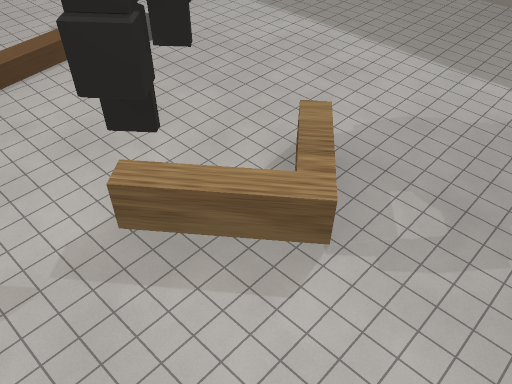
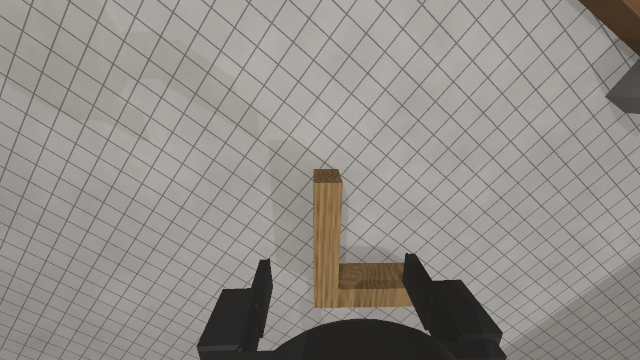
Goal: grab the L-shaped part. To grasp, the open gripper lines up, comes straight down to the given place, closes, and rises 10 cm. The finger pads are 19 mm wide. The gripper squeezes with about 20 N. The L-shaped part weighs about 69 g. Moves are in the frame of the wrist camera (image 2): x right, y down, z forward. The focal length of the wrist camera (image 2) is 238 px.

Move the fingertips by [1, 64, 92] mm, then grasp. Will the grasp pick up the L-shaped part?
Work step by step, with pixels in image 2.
Open fingertips: [293, 303] and [369, 300]
Their height above the table: 18 mm
Way in: a finger hits the L-shaped part at [374, 307].
Answer: No

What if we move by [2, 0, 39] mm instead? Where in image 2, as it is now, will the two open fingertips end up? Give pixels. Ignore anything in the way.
[286, 250] and [387, 246]

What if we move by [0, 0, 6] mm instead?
[273, 268] and [400, 263]

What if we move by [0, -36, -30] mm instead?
[256, 211] and [430, 205]

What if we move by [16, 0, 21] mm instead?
[304, 259] and [417, 254]
